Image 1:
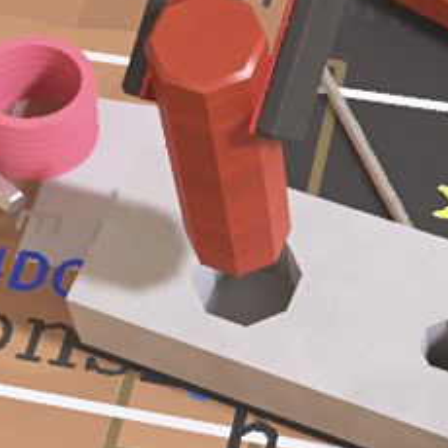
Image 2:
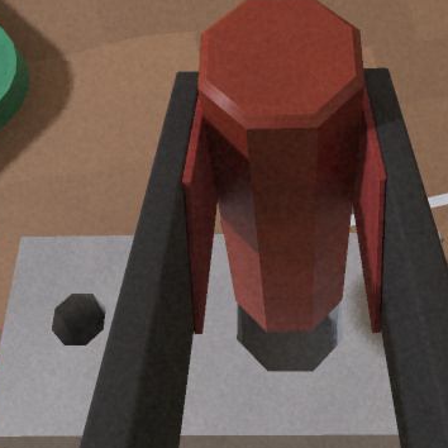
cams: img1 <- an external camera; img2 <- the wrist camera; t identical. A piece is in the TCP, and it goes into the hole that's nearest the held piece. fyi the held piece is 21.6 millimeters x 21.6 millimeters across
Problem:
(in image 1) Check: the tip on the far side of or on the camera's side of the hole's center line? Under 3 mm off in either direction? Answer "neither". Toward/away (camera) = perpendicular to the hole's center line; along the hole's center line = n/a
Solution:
neither
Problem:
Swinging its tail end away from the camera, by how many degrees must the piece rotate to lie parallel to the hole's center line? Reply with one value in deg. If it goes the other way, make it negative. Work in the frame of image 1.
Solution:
0
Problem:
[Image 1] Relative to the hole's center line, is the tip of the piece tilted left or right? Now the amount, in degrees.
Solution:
0 deg
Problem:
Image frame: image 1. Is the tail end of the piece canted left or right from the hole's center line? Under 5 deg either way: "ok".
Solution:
ok
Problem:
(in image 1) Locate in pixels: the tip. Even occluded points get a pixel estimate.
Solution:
(238, 231)
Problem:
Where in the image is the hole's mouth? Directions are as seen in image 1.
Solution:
(246, 275)
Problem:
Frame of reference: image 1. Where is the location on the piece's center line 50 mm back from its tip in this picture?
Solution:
(218, 114)
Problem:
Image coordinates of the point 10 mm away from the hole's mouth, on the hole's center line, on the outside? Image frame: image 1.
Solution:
(242, 255)
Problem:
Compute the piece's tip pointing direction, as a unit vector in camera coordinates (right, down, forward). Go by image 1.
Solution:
[0.15, 0.54, 0.83]
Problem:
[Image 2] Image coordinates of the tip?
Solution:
(288, 281)
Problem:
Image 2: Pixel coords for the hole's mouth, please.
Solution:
(289, 317)
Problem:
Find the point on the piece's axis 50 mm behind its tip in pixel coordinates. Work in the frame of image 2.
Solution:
(284, 159)
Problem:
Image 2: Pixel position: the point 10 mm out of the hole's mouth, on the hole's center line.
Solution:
(289, 301)
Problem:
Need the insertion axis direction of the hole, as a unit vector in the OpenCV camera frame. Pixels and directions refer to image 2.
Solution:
[0.04, 0.61, 0.79]
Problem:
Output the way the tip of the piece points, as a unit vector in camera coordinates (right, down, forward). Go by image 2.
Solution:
[0.04, 0.62, 0.79]
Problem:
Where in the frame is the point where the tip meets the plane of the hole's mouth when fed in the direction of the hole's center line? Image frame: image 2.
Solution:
(288, 317)
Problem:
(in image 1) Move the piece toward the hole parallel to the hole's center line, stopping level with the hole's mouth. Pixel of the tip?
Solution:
(246, 276)
